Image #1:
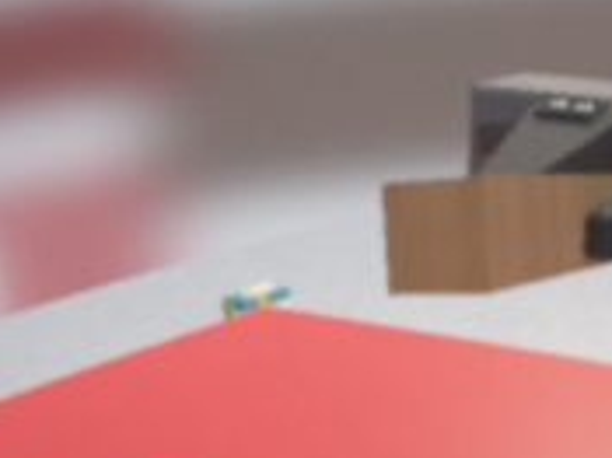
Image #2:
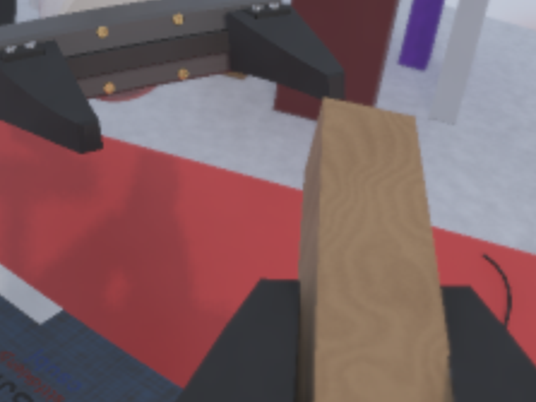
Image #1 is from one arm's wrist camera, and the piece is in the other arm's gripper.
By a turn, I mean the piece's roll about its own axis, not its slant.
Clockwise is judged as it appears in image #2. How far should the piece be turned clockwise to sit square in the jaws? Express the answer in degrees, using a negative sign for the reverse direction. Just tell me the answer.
-10

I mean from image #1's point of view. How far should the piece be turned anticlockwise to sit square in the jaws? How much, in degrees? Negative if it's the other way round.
-10

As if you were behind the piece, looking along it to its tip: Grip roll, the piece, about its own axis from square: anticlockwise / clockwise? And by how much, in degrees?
clockwise, 10°
